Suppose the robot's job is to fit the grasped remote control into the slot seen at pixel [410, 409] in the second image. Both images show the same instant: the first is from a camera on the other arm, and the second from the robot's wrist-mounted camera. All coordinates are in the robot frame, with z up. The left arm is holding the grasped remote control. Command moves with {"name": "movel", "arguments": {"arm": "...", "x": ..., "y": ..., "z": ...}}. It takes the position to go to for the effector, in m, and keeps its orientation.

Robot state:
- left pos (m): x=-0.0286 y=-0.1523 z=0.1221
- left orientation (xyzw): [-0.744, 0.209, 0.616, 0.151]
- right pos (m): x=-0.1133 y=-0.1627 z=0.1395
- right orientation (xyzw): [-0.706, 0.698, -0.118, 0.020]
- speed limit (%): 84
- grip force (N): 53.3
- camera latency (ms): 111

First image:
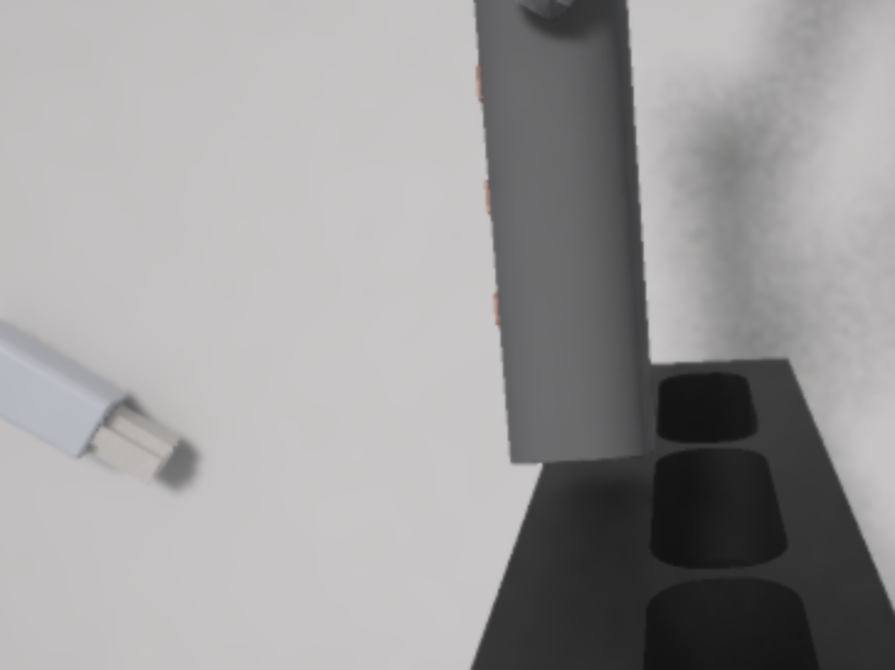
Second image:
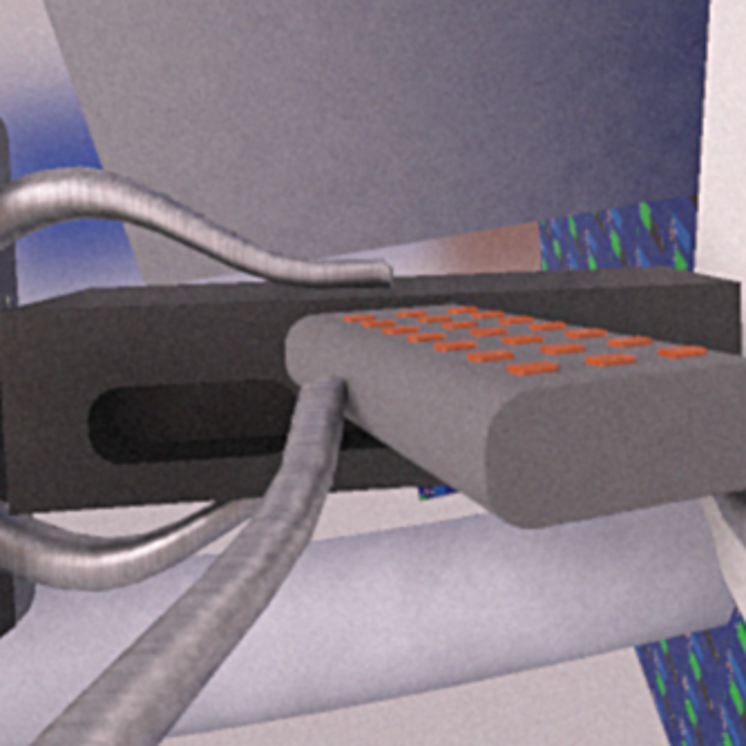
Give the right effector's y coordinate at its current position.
-0.1627
